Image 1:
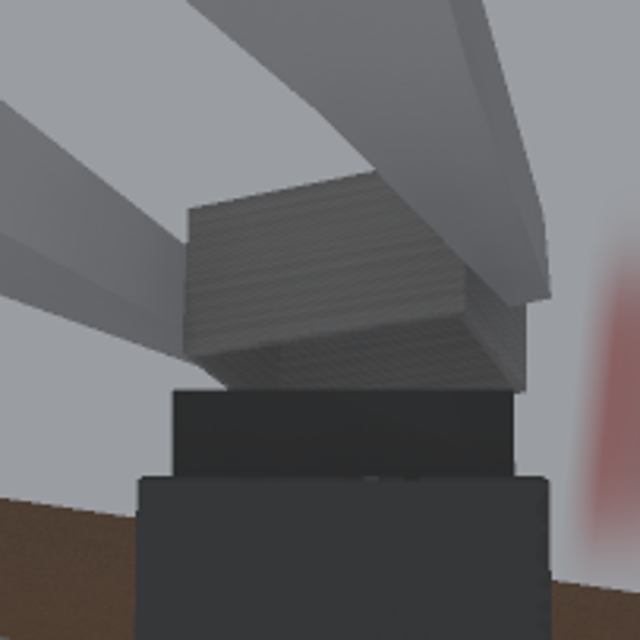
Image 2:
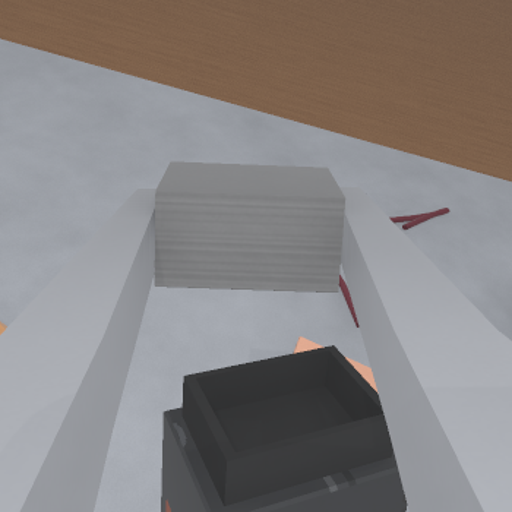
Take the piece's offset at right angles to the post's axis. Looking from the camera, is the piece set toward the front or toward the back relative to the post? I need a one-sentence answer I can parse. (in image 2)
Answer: It is set toward the back.

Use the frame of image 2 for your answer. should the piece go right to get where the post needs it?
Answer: yes

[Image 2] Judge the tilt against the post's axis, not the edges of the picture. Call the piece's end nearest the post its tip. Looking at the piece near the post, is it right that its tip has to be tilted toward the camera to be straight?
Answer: No

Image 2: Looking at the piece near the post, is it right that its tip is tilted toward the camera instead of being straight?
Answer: Yes

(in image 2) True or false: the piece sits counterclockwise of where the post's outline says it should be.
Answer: False.

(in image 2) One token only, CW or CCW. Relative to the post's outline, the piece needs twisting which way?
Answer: CCW
